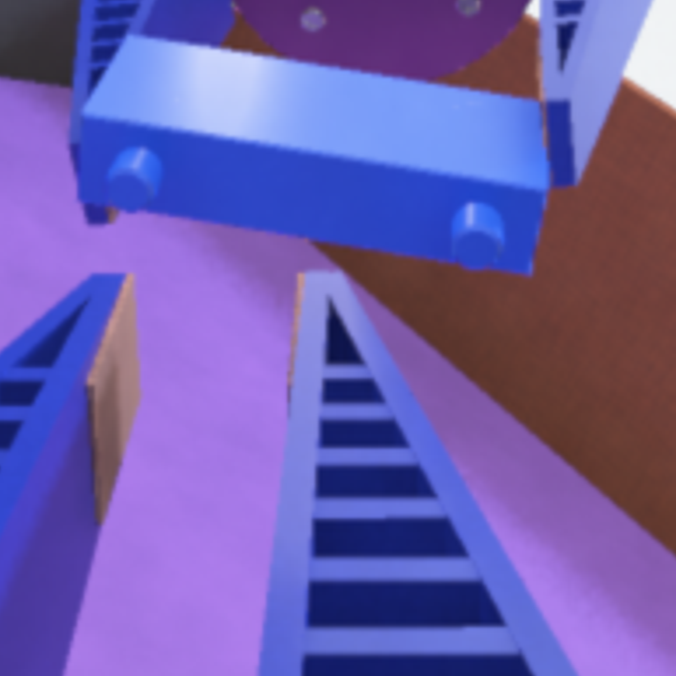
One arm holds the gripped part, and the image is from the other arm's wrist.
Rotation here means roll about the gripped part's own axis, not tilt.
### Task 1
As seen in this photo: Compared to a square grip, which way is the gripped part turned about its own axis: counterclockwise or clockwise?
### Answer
clockwise
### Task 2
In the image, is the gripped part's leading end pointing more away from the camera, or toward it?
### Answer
toward
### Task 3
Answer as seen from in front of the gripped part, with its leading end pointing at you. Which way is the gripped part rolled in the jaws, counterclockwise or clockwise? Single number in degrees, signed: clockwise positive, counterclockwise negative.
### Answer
16
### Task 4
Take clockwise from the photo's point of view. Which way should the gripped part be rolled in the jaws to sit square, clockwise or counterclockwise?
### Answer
counterclockwise
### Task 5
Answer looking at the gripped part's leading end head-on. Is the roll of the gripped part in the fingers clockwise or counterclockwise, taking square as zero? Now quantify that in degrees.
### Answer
16 deg clockwise
